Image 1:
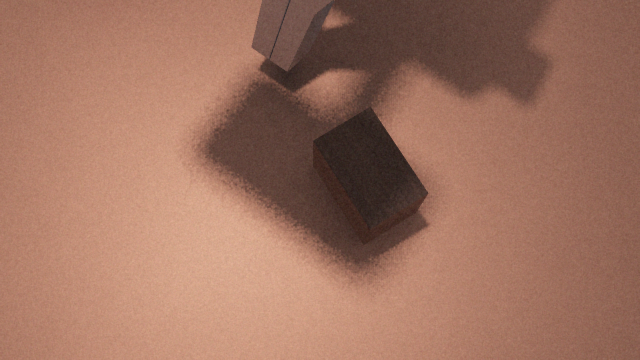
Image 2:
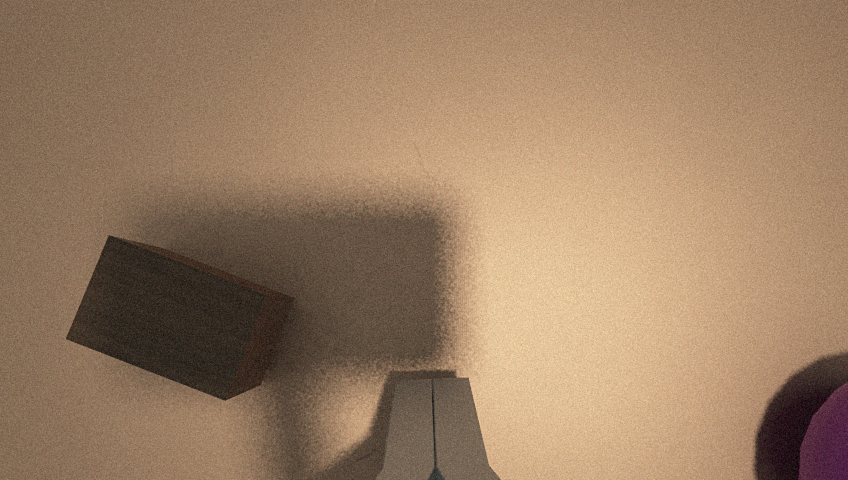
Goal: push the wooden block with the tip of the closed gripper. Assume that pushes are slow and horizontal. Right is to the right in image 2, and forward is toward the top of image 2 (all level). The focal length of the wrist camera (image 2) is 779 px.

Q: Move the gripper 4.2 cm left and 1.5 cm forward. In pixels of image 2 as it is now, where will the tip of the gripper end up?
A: [252, 343]

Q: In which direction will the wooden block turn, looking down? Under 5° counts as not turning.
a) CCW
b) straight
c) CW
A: b

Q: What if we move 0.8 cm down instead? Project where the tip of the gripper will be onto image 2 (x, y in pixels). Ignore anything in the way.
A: [432, 404]
